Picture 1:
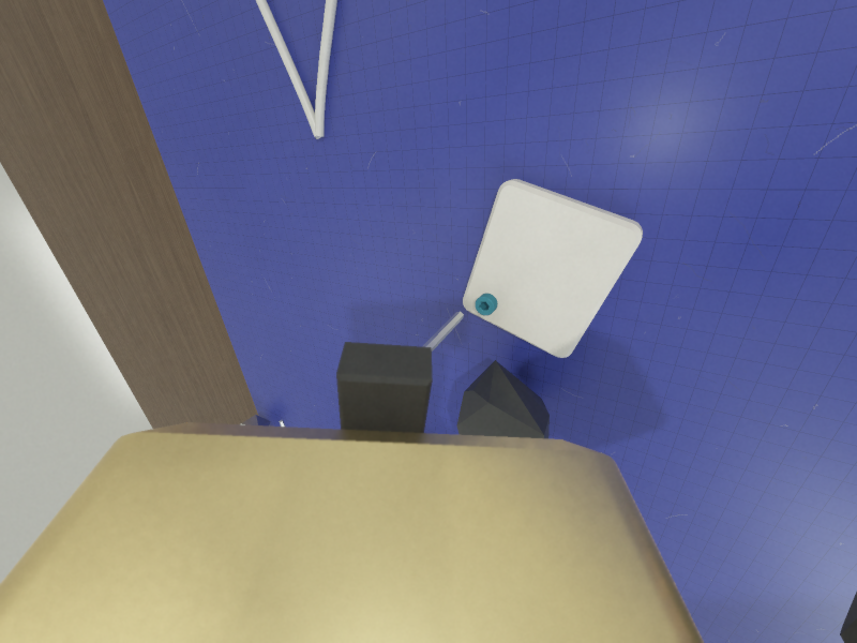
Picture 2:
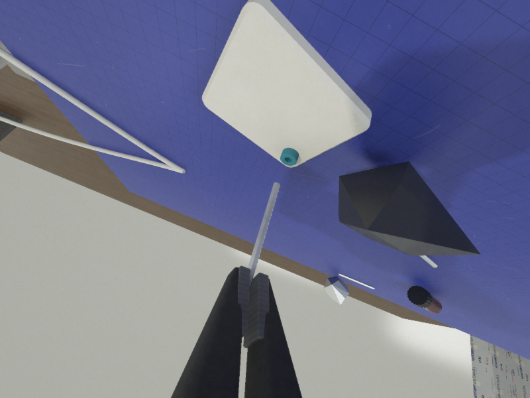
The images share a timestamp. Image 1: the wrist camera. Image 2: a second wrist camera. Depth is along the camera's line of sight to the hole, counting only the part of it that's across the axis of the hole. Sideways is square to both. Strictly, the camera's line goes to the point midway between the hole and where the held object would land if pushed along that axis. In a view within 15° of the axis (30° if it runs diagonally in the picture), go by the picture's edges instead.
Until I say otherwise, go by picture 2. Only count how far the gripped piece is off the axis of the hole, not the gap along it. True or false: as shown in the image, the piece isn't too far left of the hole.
False

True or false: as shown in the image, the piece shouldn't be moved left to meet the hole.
True

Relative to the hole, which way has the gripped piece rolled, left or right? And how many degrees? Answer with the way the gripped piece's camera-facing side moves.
Unclear from this view: probably between 25 degrees left and 6 degrees right. I'd look again from closer, or from another side.

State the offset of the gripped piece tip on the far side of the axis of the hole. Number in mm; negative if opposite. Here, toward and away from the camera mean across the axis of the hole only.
6.0

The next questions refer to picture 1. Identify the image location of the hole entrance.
(484, 306)

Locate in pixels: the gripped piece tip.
(459, 314)

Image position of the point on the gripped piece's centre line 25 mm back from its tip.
(432, 343)

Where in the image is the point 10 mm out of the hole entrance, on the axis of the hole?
(475, 315)

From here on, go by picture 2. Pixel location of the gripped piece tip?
(277, 183)

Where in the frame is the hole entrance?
(288, 160)

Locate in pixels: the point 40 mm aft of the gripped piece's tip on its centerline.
(256, 253)

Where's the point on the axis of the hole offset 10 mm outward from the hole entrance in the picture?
(282, 174)

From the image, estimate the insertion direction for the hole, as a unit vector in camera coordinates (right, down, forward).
[0.33, -0.85, 0.42]

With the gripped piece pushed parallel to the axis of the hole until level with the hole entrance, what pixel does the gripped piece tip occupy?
(283, 165)

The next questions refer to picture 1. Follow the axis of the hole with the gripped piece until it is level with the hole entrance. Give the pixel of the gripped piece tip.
(472, 303)
